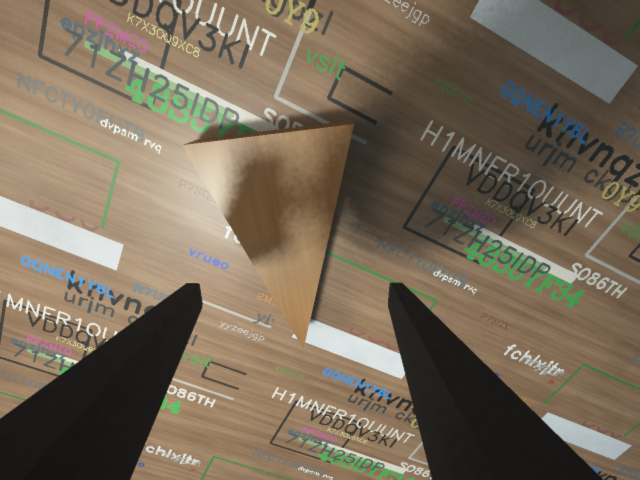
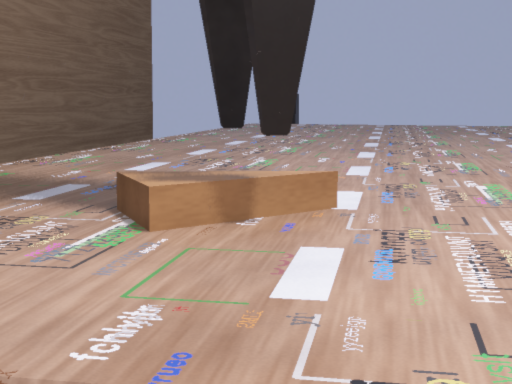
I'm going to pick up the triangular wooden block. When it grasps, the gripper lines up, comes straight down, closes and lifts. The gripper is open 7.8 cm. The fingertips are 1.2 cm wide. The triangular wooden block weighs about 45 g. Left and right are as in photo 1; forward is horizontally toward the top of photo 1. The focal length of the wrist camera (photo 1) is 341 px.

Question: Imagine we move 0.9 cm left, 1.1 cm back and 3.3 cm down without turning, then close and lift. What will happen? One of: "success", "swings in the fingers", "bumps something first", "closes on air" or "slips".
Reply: success
